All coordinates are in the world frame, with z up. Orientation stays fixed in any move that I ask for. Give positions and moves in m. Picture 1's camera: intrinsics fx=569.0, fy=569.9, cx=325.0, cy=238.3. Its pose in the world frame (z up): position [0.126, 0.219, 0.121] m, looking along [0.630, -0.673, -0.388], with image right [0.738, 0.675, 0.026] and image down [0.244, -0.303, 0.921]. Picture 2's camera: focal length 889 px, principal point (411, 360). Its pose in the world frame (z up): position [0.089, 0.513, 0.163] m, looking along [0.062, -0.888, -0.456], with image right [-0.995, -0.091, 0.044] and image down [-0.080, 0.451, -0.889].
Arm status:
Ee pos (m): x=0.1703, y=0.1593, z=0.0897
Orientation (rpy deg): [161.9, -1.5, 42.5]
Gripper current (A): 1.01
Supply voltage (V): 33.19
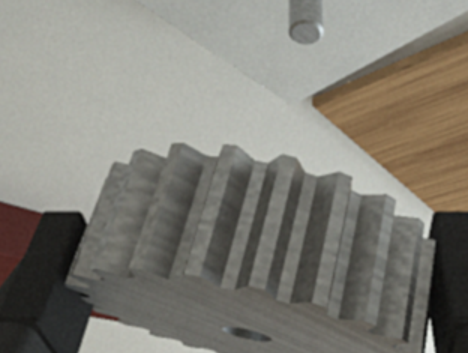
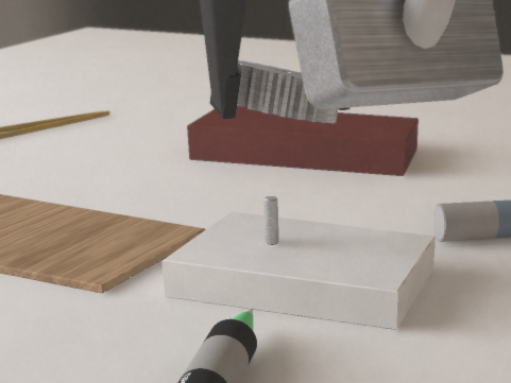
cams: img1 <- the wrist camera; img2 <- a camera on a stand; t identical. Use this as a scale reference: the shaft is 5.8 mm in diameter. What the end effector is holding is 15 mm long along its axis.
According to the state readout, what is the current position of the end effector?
x=0.1703, y=0.1593, z=0.0897
